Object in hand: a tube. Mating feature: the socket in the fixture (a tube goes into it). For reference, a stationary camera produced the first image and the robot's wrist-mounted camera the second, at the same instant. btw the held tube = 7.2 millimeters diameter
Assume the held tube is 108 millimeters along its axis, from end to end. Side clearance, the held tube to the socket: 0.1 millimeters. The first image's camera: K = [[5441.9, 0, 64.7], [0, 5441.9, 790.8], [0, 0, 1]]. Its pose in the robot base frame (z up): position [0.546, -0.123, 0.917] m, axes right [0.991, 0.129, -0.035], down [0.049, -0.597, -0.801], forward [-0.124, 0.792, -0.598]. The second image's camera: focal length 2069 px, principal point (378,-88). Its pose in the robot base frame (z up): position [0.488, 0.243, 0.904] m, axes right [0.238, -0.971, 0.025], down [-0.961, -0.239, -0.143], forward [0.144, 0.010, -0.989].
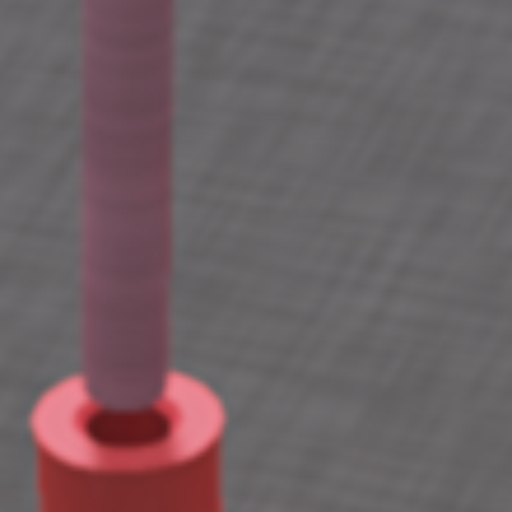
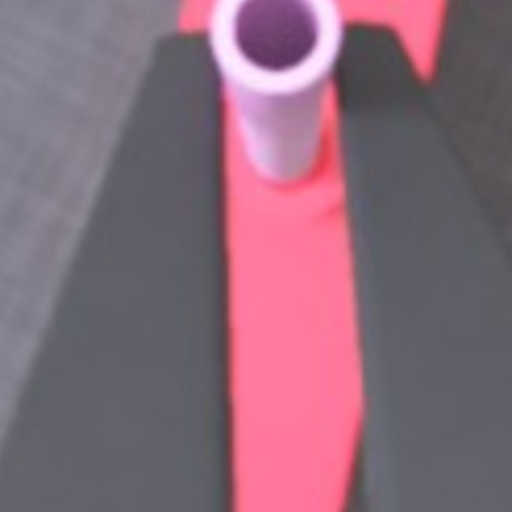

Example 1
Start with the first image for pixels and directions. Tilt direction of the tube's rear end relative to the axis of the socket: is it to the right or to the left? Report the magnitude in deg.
right, 2.1°
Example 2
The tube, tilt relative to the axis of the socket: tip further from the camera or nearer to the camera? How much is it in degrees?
further, 0.8°
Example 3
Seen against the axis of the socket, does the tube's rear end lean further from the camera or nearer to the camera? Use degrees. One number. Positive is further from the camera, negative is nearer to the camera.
-0.8
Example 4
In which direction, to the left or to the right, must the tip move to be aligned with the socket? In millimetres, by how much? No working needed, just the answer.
right, 0.1 mm
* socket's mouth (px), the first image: (127,419)
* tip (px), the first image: (125,385)
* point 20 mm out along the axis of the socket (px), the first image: (120,207)
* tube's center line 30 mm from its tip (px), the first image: (128,63)
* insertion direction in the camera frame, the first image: [0.04, 0.80, 0.60]
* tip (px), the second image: (283,149)
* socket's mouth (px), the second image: (289,149)
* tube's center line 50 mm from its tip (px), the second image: (281,111)
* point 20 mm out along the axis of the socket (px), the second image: (286,143)
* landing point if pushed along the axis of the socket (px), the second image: (283,150)
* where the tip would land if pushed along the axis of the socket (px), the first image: (126,414)
